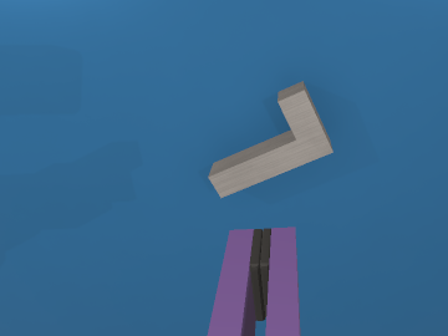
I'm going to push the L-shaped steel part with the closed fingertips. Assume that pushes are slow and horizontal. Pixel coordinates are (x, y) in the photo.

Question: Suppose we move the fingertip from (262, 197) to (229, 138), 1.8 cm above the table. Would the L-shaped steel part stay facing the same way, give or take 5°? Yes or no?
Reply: No
